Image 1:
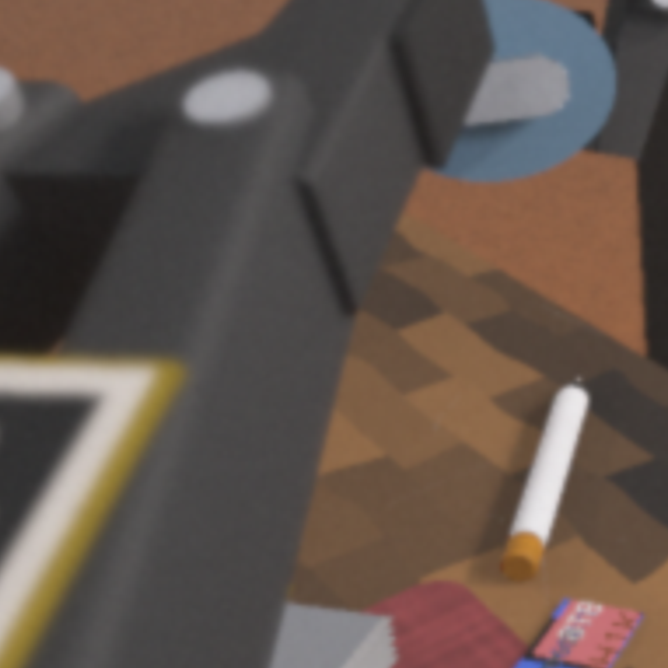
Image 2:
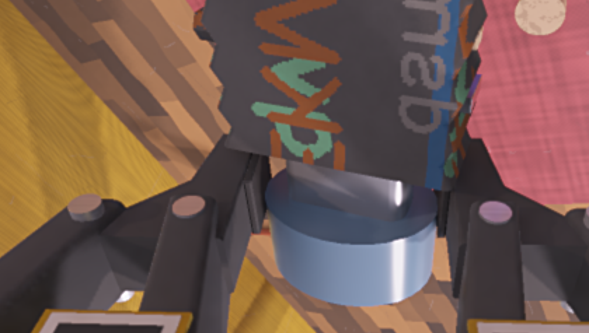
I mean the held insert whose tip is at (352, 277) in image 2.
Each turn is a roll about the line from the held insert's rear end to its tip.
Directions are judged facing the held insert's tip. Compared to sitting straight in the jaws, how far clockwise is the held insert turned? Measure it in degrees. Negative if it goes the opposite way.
-16.9
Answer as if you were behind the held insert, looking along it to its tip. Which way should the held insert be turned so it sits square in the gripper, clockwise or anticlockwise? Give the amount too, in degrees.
Anticlockwise, 16.9°
